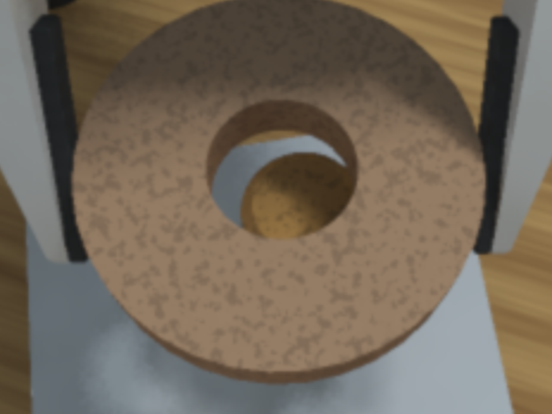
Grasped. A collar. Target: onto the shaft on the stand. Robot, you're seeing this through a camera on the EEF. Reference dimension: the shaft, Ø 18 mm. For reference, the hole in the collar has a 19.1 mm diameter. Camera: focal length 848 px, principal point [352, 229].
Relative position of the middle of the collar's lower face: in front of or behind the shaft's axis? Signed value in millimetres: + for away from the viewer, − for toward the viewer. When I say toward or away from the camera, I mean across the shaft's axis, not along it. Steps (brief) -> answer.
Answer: Leading end at [283, 194], shaft at [301, 203]
Gap along the axis ≈ 6.8 mm
Pushed straight on, it lands at [288, 211]
Its miss has a component of 5.0 px toward the viewer
Scale that way ≈ 6.53 px/mm
Offset = 5.0 / 6.53 = 0.8 mm
So: -0.8
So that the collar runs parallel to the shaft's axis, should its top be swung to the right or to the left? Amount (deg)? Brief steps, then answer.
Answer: Leading end at [283, 194]
10 mm back along its center line: [282, 163]
If it were straight, that would be at [274, 163]
The difference has a component of 8.1 px to the right
At about 8.12 px/mm, that's 8.1 / 8.12 = 1.0 mm
Its top leans asin(1.0 / 10) = 6° that way, so its leading end points to the left
So: left, 6°
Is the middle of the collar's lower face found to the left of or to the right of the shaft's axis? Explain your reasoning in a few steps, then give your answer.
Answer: Leading end at [283, 194], shaft at [301, 203]
Gap along the axis ≈ 6.8 mm
Pushed straight on, it lands at [288, 211]
Its miss has a component of 14.6 px to the left
Scale that way ≈ 7.04 px/mm
Offset = 14.6 / 7.04 = 2.1 mm
So: left
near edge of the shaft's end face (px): [313, 248]
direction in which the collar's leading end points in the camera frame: [-0.07, 0.34, 0.94]
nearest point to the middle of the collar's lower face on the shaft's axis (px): [296, 185]
